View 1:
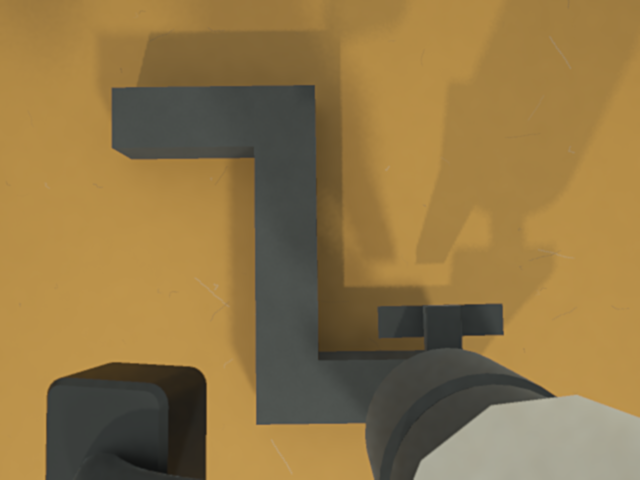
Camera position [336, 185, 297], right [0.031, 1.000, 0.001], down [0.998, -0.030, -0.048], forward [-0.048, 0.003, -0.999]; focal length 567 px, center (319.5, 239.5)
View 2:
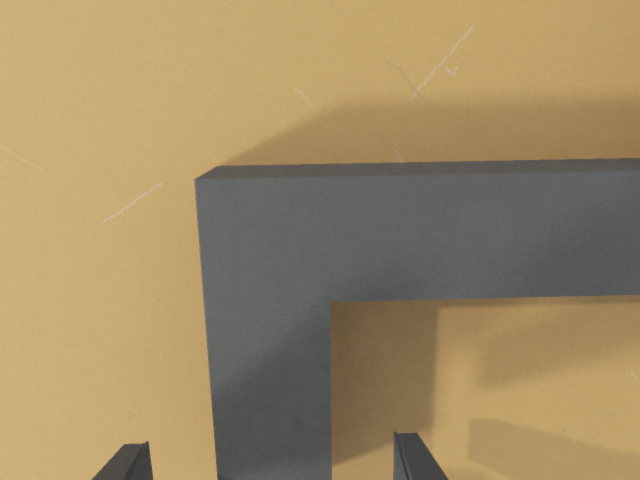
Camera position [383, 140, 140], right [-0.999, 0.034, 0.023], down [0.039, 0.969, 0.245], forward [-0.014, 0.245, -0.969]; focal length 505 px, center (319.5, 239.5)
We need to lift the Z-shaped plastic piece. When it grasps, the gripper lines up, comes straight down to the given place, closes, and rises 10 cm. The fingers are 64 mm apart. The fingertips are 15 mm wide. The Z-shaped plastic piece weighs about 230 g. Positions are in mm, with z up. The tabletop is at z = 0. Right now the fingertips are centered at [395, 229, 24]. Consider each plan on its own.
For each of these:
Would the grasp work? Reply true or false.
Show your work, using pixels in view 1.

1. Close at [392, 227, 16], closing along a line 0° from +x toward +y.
Open fingertips: [407, 315] and [411, 446]
Their height above the table: 16 mm
Way in: clear.
The fingers overlap it by 13 mm from their tips.
Width at the pads: 28 mm
Once gripped, the pads press on it head-on.
Weight: about 230 g
Center of mass: [287, 253], 88 mm horizontally from the middle of where it's gripped
The pads can hold that.
Answer: true

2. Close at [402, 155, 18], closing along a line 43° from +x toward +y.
Open fingertips: [216, 358] and [308, 453]
Their height above the table: 18 mm
Way in: clear.
The fingers overlap it by 11 mm from their tips.
They meet a corner or a slope.
That's too steep for friction to hold.
Answer: false

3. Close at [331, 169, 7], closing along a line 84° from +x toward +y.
Open fingertips: [226, 254] and [351, 263]
Their height above the table: 7 mm
Way in: clear.
The fingers overlap it by 22 mm from their tips.
Width at the pads: 30 mm
Once gripped, the pads press on it about 5° from head-on.
Weight: about 230 g
Center of mass: [287, 253], 3 mm horizontally from the middle of where it's gripped
The pads can hold that.
Answer: true

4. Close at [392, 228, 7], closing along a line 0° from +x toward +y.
Open fingertips: [406, 312] and [410, 440]
Their height above the table: 7 mm
Way in: clear.
The fingers overlap it by 22 mm from their tips.
Width at the pads: 28 mm
Once gripped, the pads press on it head-on.
Weight: about 230 g
Center of mass: [287, 253], 88 mm horizontally from the middle of where it's gripped
The pads can hold that.
Answer: true

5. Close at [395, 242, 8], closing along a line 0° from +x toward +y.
Open fingertips: [432, 317] and [437, 445]
Their height above the table: 8 mm
Way in: clear.
The fingers overlap it by 21 mm from their tips.
Width at the pads: 28 mm
Once gripped, the pads press on it head-on.
Weight: about 230 g
Center of mass: [287, 253], 98 mm horizontally from the middle of where it's gripped
The pads can hold that.
Answer: true
